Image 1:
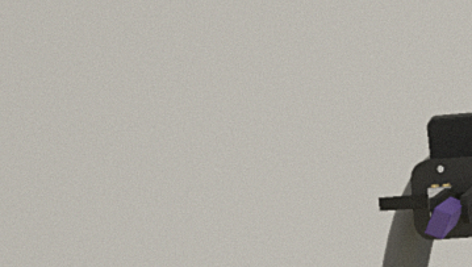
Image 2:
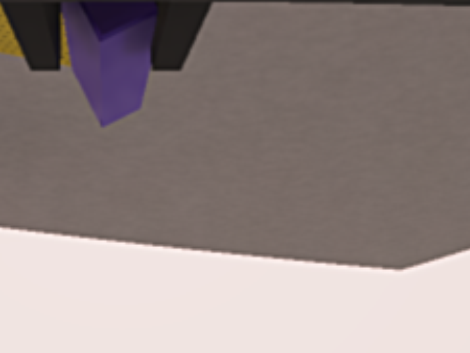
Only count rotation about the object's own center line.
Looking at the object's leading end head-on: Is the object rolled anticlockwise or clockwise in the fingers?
Clockwise
